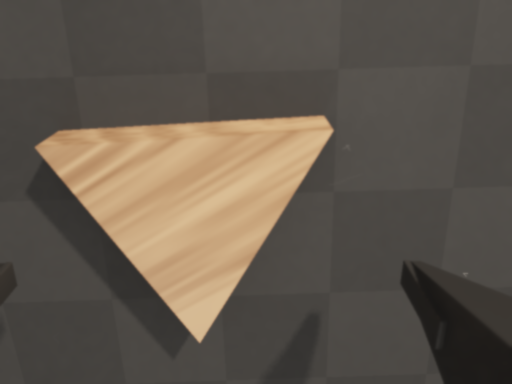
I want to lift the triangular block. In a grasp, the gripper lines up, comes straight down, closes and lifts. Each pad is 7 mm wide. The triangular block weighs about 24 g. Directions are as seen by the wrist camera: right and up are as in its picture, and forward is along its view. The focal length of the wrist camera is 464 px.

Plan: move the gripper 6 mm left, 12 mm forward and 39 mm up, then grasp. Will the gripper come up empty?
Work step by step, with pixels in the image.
Open fingertips: (16, 126) and (367, 125)
Their height above the table: 3 mm
Way in: clear.
The fingers overlap it by 13 mm from their tips.
Width at the pads: 75 mm
Once gripped, the pads press on it head-on.
Weight: about 24 g
Center of mass: (193, 203), 21 mm horizontally from the middle of where it's gripped
The pads can hold that.
Answer: No.
